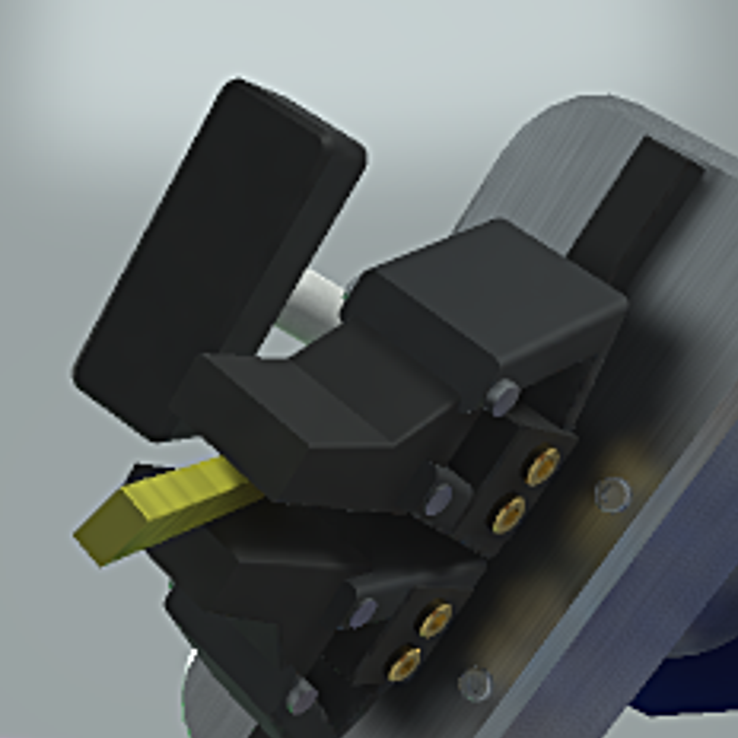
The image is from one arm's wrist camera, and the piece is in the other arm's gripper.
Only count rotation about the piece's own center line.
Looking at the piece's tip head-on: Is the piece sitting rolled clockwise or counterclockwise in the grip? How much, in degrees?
Clockwise, 14 degrees
